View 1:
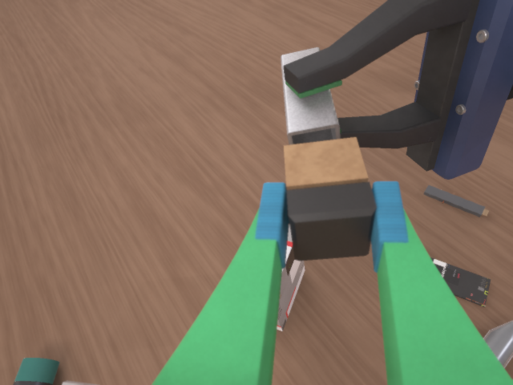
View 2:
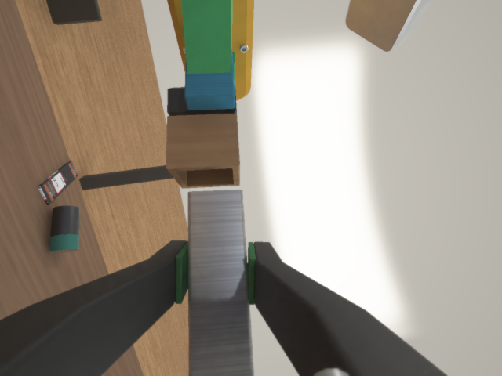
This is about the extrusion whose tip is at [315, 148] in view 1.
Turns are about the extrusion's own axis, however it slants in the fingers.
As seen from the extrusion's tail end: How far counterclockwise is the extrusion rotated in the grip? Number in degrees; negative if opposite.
-4
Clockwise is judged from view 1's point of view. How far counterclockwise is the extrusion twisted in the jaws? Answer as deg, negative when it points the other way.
4
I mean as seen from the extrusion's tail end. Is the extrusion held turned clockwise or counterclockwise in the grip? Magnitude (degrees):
Clockwise, 4 degrees
